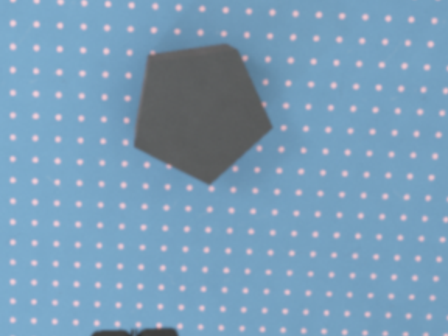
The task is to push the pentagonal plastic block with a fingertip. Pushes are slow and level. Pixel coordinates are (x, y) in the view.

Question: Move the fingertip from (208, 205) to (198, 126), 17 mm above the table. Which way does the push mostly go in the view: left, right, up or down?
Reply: up

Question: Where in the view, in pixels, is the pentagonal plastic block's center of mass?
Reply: (197, 108)

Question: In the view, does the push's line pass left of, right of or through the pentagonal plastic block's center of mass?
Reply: Through it

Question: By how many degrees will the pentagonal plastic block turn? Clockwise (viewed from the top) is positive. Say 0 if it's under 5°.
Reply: 0
